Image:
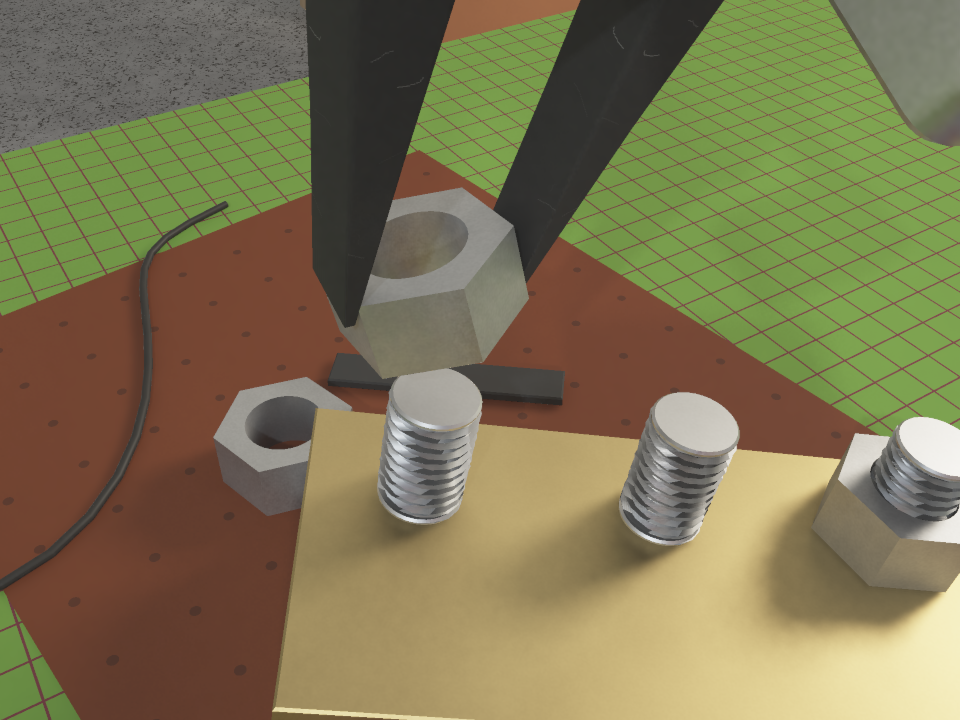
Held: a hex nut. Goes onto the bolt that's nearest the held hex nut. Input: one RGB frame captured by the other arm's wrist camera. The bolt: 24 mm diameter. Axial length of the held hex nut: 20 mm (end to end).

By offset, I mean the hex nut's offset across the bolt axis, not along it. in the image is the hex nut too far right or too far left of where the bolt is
too far left

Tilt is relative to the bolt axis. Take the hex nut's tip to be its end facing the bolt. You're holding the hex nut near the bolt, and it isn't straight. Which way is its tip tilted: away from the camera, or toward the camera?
away

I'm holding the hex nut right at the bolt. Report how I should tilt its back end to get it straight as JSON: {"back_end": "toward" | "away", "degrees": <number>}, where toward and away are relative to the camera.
{"back_end": "away", "degrees": 3}

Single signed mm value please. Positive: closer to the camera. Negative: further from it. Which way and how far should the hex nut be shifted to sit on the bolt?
-2.9

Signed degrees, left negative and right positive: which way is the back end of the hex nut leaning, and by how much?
-20°

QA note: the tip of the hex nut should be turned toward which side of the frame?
Left
